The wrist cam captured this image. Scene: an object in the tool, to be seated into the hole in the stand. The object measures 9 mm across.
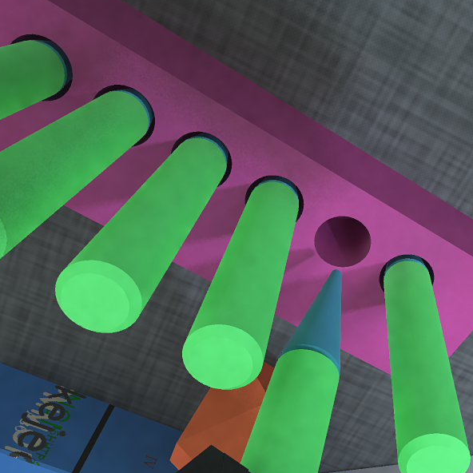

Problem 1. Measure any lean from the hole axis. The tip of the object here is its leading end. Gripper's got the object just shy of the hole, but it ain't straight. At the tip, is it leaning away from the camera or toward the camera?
Toward

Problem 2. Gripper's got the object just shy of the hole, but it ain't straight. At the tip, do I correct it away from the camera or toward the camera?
Away

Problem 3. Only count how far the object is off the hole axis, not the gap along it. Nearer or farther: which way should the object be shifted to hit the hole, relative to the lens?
Nearer

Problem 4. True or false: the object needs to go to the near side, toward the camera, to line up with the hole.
True

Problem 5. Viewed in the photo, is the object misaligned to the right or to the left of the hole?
Left

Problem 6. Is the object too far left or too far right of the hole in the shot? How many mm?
Left, 0.8 mm

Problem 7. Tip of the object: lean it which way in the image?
Left

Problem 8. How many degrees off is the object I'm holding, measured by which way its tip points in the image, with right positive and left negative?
8°

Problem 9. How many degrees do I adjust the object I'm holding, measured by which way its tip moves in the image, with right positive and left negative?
-8°
